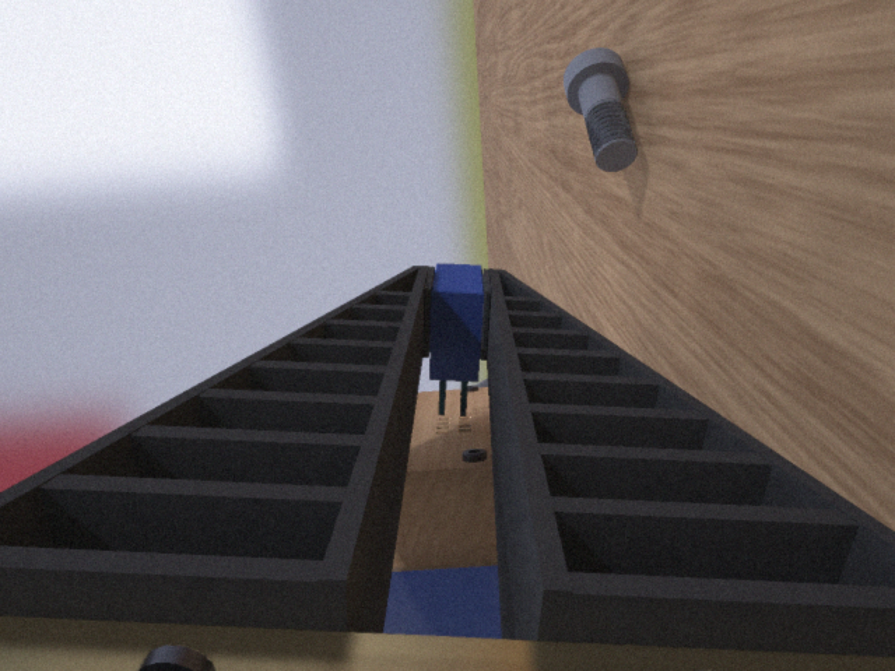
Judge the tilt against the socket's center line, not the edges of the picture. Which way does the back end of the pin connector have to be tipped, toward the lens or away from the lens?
Away from the lens
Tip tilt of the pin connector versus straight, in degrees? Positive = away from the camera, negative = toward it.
+20°
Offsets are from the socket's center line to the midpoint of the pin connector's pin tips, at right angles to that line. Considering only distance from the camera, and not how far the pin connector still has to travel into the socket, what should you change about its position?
Move it closer to the camera
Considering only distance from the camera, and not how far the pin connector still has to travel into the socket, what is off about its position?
It is too far from the camera
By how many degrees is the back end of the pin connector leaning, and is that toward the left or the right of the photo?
6°, toward the right.
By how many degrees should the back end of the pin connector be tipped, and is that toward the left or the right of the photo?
6°, toward the left.
